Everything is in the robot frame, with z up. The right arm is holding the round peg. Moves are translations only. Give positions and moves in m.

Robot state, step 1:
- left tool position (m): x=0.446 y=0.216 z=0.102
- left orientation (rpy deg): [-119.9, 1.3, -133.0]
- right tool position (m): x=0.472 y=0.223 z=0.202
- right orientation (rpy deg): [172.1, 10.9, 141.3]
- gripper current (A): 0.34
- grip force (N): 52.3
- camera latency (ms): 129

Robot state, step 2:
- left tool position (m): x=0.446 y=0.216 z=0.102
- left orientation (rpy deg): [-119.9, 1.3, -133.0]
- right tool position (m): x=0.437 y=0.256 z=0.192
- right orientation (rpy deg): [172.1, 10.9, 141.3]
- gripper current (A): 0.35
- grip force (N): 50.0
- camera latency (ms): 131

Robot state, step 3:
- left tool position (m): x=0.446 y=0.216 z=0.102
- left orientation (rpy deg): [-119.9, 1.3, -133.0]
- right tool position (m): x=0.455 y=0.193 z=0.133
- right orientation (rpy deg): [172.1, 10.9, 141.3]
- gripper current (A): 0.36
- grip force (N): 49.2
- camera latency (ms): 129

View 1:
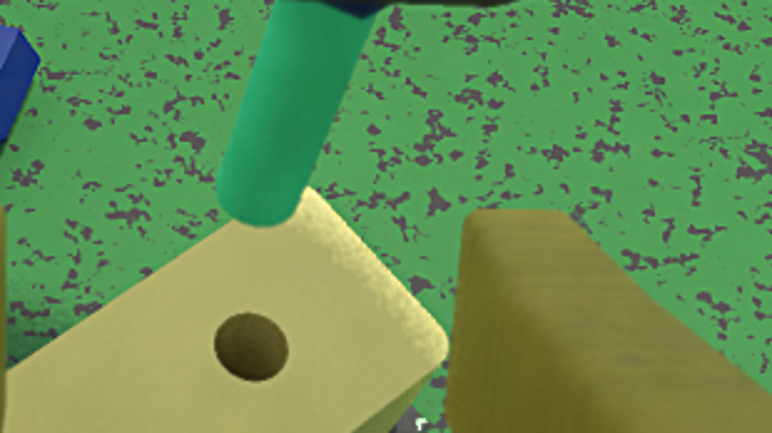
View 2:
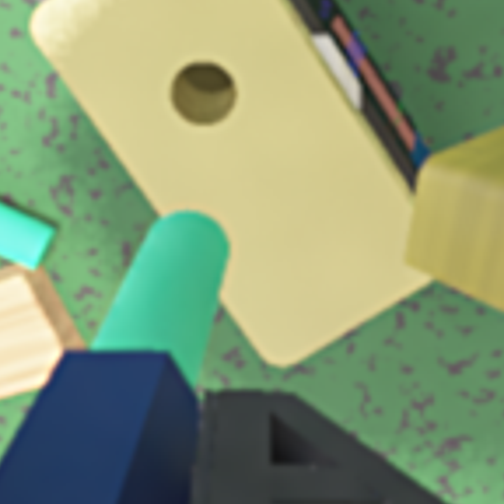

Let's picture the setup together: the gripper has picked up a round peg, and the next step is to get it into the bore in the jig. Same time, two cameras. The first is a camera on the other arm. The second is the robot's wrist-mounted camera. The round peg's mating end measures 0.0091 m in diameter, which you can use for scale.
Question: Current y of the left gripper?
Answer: 0.216
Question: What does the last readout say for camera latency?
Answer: 129 ms
